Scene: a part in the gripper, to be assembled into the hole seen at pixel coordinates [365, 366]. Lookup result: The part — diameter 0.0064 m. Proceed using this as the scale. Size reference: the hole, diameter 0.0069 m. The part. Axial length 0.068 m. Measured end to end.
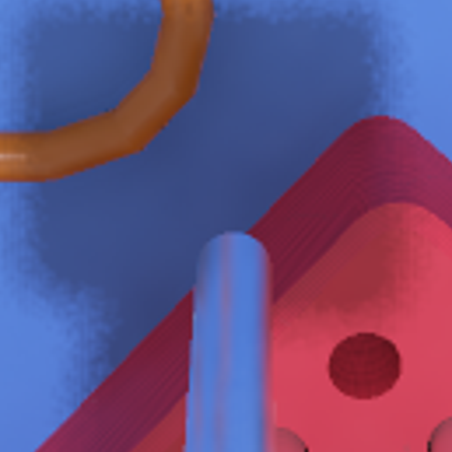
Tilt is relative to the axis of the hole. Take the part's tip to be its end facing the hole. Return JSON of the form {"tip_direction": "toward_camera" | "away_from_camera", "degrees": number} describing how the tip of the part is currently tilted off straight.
{"tip_direction": "toward_camera", "degrees": 2}
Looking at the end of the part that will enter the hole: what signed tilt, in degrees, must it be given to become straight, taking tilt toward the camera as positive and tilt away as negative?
-2°
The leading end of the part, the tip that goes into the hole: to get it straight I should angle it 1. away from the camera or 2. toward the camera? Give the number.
1
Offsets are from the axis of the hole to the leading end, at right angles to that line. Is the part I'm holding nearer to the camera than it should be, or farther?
It's nearer than it should be.
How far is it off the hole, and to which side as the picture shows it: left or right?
11.2 mm to the left
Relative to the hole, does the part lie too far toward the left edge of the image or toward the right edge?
It lies too far toward the left edge.
